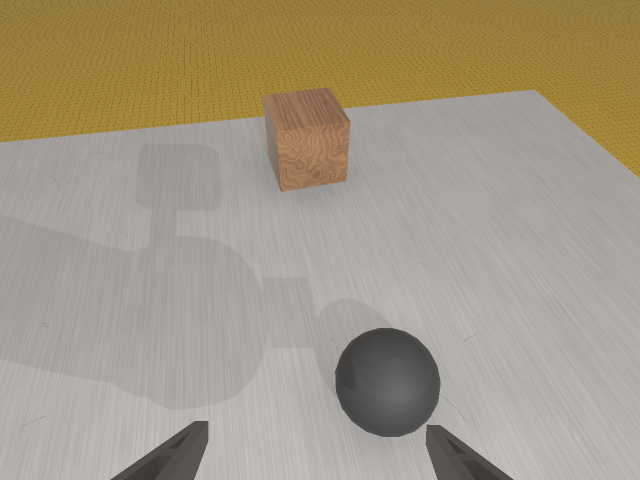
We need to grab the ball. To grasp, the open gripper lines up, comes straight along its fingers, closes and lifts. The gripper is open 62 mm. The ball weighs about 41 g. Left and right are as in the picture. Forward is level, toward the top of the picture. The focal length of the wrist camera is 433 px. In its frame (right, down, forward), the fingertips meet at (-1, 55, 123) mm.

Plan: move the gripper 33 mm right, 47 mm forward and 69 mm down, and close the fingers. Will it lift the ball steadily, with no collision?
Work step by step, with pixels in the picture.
Open fingertips: (320, 386) and (451, 388)
Their height above the table: 29 mm
Way in: clear.
The fingers overlap it by 18 mm from their tips.
Width at the pads: 48 mm
Once gripped, the pads press on it about 20° from head-on.
Weight: about 41 g
Center of mass: (386, 380)
The pads can hold that.
Answer: Yes.
